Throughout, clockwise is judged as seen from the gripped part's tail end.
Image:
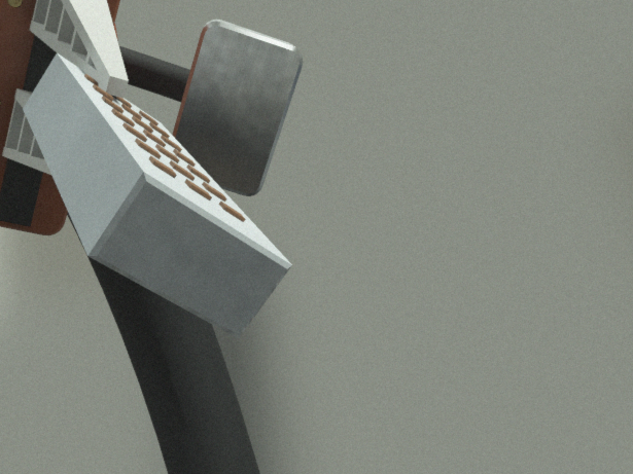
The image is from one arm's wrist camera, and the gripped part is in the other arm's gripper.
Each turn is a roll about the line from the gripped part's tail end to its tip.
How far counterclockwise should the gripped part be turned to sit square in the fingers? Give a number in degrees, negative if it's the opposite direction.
-18.1

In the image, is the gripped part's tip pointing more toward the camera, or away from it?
toward
